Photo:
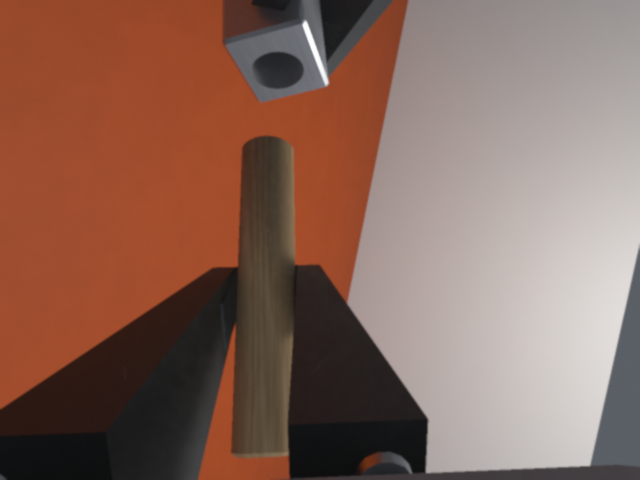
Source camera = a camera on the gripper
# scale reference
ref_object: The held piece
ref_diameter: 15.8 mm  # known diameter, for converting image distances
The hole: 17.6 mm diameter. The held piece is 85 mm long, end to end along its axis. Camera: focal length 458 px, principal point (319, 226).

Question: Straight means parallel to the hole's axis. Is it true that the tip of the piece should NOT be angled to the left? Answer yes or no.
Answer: no

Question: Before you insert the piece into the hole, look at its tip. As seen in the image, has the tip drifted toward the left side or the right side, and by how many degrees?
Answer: The right side, 3 degrees

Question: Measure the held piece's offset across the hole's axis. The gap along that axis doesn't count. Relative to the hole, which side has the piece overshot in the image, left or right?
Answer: Left

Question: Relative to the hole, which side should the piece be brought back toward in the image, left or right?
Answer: Right
